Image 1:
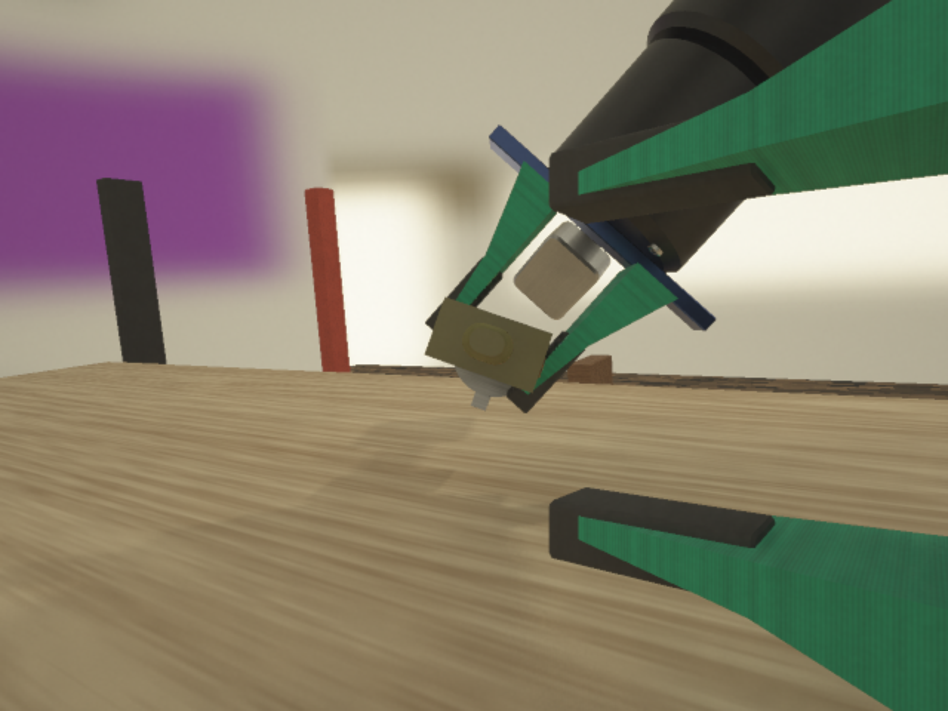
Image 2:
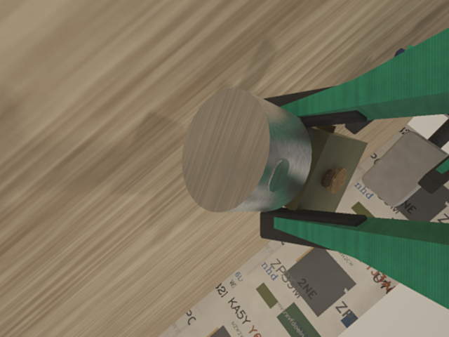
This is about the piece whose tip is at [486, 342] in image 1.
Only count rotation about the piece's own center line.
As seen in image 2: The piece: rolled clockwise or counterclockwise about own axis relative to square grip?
clockwise
